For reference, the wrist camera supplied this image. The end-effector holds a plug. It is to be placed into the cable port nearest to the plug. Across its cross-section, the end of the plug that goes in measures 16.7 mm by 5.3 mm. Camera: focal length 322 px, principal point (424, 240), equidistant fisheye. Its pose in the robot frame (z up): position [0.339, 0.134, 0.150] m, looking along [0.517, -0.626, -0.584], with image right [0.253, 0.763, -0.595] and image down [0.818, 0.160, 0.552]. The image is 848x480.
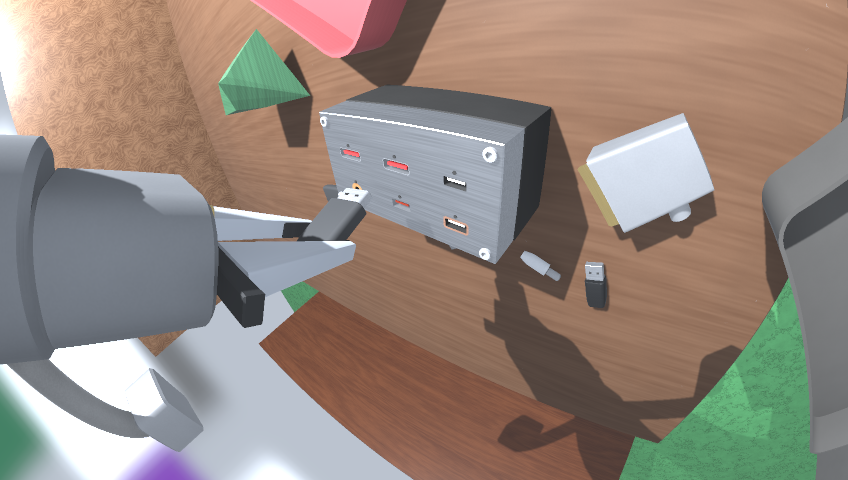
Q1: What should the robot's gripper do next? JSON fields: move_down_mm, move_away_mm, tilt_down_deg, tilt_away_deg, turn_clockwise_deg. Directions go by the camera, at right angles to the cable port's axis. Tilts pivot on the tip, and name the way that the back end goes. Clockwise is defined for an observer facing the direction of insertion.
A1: {"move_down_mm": -1.1, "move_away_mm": -2.5, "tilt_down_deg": -15, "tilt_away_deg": -6, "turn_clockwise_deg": 9}
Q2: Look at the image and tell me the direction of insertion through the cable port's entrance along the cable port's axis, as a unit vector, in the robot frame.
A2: [0.00, 0.00, -1.00]
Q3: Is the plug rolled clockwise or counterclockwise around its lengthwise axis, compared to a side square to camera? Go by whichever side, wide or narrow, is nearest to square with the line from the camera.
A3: clockwise
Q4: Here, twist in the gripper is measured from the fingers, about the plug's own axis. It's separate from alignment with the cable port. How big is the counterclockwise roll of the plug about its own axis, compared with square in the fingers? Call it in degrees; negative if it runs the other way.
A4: 8
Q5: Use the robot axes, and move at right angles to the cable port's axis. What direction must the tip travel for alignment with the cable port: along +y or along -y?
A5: +y
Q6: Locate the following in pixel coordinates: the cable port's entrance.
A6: (395, 166)
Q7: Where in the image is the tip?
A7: (359, 192)
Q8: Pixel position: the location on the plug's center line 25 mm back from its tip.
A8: (327, 232)
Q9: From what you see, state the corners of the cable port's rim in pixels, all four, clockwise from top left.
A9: (382, 158), (408, 164), (409, 175), (384, 168)
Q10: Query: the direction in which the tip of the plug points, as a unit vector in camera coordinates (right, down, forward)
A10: [0.50, -0.76, 0.42]
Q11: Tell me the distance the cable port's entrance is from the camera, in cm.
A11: 16.8 cm
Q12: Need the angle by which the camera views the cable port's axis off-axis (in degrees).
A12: 50°
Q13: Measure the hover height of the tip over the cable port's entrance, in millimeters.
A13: 25.6 mm
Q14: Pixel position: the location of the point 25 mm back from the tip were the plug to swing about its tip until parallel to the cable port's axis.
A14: (319, 220)
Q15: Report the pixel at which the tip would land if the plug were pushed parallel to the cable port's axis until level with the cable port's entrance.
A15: (394, 169)
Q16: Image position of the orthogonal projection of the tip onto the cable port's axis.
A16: (360, 189)
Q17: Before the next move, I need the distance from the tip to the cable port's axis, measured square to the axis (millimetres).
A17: 2.7 mm
